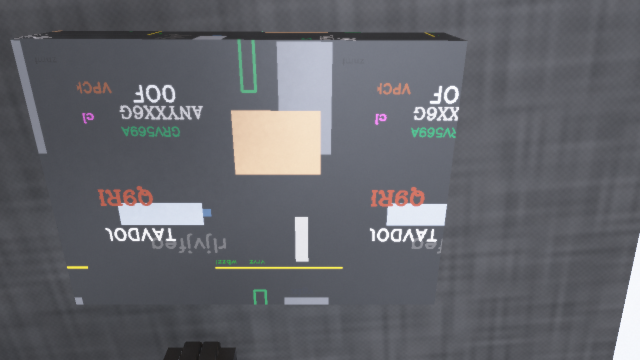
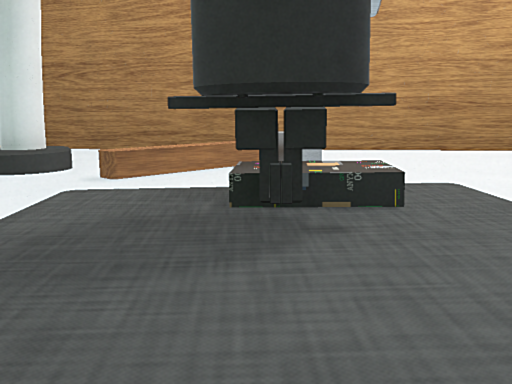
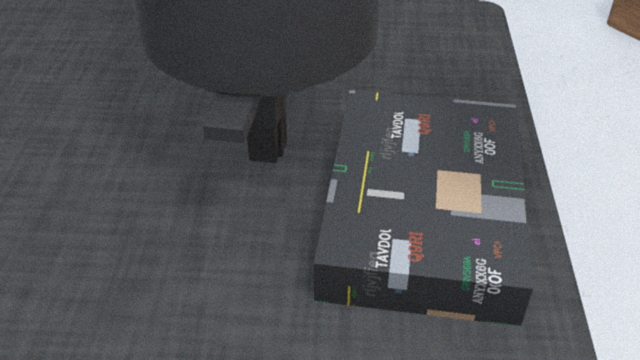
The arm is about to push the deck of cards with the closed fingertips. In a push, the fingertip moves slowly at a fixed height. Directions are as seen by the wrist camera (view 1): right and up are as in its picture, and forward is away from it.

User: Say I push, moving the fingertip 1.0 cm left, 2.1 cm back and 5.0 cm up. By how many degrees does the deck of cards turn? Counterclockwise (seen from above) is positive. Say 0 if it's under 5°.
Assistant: -26
